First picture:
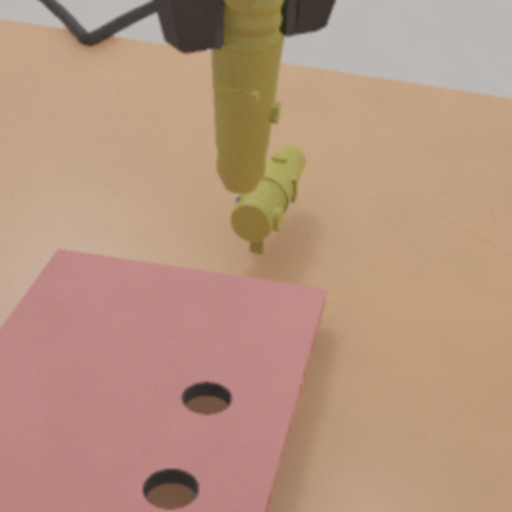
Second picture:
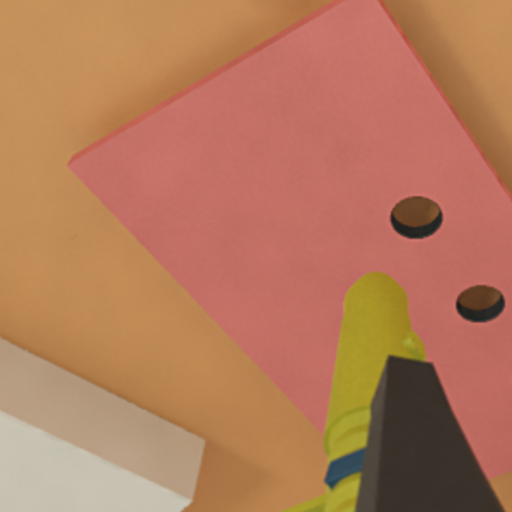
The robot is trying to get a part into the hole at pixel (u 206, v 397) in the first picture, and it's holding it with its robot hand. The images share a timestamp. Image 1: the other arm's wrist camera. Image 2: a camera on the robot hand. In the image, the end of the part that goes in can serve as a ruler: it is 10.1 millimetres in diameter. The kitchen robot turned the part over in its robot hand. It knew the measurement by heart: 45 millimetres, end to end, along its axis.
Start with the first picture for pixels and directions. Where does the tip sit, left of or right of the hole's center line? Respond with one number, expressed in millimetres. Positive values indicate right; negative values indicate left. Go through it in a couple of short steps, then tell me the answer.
Tip at (240, 186), hole at (206, 397)
Gap along the axis ≈ 42.1 mm
Pushed straight in, it lands at (234, 348)
Its miss has a component of 26.8 px right
Scale that way ≈ 4.34 px/mm
Offset = 26.8 / 4.34 = 6.2 mm
=> 6.2
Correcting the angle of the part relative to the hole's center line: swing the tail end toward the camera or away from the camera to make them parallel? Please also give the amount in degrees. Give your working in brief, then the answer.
If it were straight, the part would be seen about 63° from end-on
It's seen about 63° from end-on
Its tail end leans 63 - 63 = 0°
=> 0°
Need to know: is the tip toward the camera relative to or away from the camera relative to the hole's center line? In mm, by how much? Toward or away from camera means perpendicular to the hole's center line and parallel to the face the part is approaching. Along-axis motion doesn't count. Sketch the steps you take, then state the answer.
The first picture: tip at (240, 186), hole at (206, 397)
The second picture: tip at (376, 287), hole at (416, 218)
Let g be the gap along the axis, d the offset away from the first picture's camera, and s the offset to the right in the first picture
s ≈ 6.2 mm
In the first picture it looks 43.7 mm out along the axis: 0.76 g + 0.65 d - 0.01 s = 43.7
In the second picture it looks 10.7 mm out along the axis: 0.6 g - 0.61 d - 0.52 s = 10.7
Solving: g = 41.9 mm, d = 18.4 mm
=> away, 18.4 mm
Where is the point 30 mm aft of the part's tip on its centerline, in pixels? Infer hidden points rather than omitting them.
(247, 37)
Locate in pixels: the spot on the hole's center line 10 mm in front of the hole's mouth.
(207, 362)
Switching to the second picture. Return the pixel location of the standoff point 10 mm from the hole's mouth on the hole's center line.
(418, 247)
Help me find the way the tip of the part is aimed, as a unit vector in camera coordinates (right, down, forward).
[0.00, -0.46, 0.89]
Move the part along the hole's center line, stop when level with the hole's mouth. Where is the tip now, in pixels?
(376, 149)
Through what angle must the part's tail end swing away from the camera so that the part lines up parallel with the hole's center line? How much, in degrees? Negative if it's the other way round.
1
